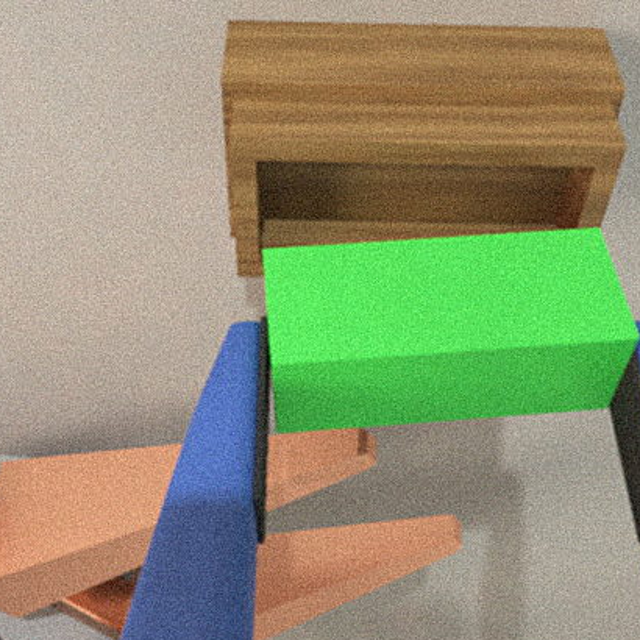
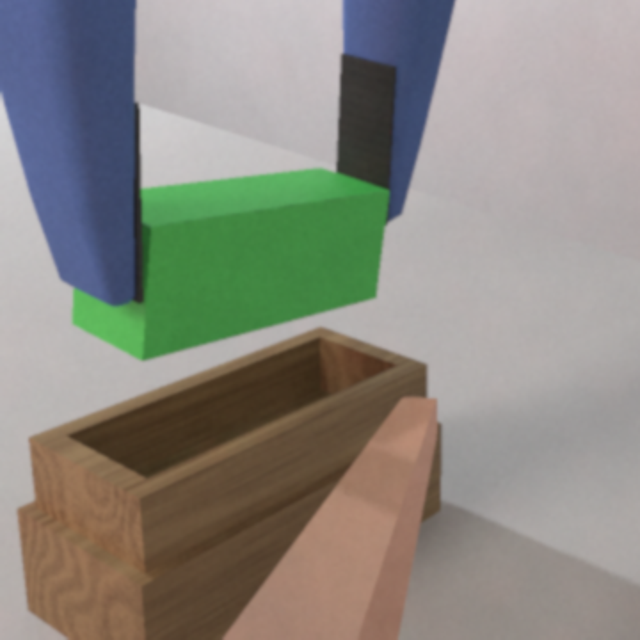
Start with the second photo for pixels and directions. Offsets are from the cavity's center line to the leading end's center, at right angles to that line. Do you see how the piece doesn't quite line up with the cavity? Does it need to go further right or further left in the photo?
It needs to go further right.
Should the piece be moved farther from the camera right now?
No
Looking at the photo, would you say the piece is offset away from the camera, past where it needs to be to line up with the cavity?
Yes
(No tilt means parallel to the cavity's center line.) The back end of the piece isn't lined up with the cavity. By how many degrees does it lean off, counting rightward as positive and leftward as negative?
+7°
